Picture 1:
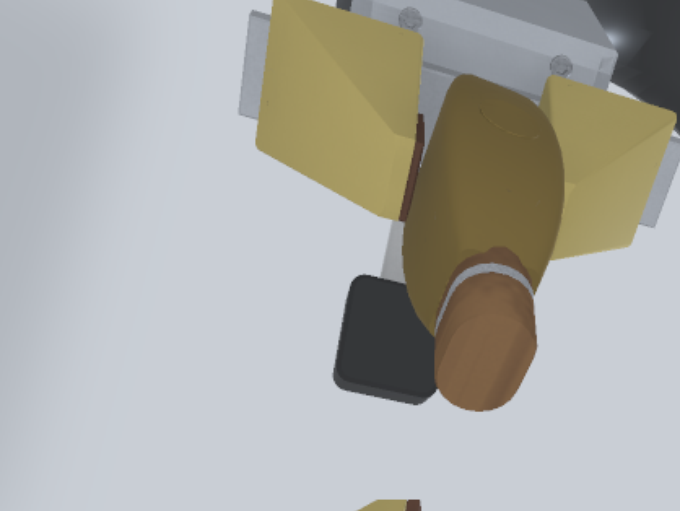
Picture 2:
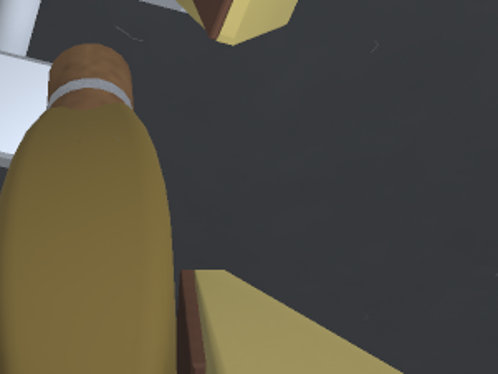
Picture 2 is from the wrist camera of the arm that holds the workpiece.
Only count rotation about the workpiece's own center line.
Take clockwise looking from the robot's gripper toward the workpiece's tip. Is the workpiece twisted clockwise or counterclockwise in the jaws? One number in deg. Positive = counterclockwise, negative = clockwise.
6
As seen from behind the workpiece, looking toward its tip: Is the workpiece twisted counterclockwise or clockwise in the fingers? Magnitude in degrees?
counterclockwise, 6°
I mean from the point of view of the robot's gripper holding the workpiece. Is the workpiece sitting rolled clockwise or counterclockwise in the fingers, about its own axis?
counterclockwise
